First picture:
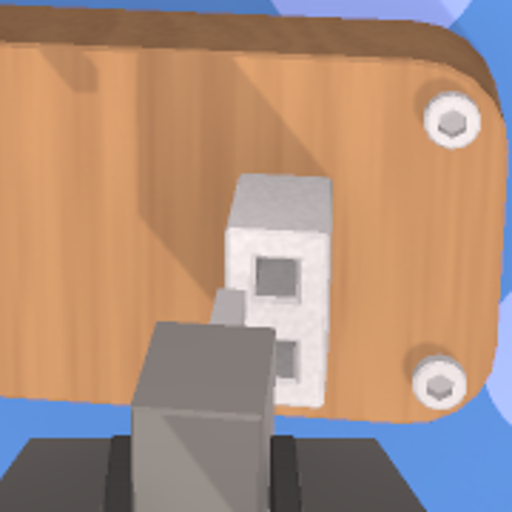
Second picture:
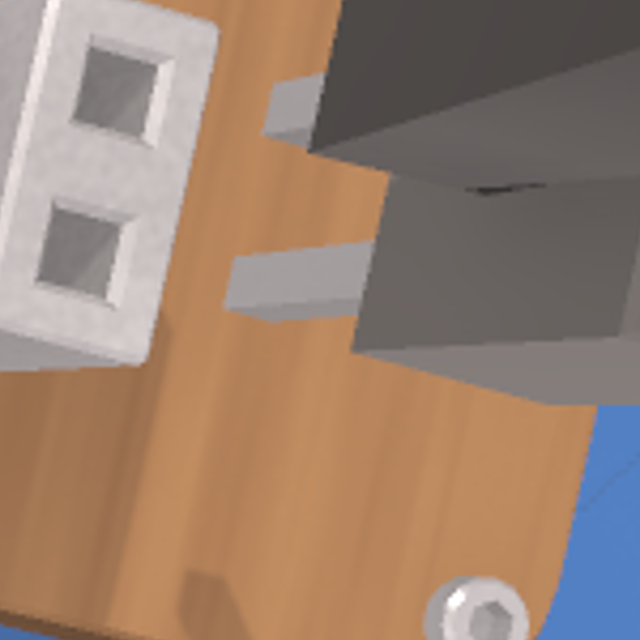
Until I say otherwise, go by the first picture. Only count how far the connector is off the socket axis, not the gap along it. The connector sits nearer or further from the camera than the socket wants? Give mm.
Nearer, 1 mm.
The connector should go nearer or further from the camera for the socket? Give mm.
Further, 1 mm.
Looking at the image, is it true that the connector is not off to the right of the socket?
Yes
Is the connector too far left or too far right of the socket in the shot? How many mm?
Left, 3 mm
